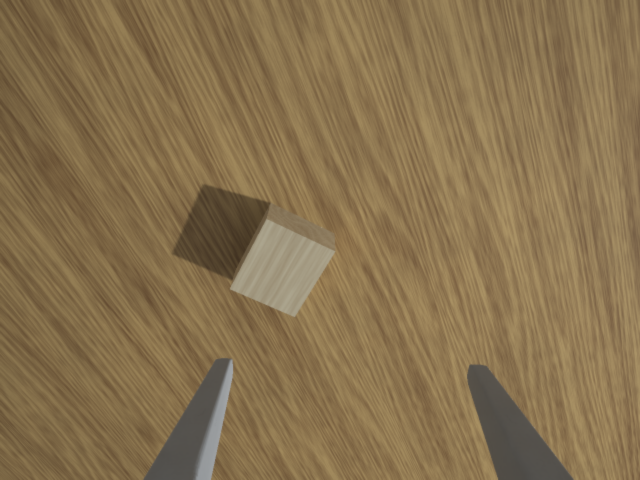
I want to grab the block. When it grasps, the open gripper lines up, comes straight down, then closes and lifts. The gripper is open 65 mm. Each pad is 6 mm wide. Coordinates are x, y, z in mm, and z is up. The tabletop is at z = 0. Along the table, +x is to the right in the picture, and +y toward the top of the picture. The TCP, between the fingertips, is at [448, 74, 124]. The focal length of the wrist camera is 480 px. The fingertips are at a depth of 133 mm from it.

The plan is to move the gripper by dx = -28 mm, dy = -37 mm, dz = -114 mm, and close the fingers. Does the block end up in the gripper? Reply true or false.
true

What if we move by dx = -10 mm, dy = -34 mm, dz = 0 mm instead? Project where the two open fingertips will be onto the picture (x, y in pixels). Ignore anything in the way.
[208, 450] and [419, 455]
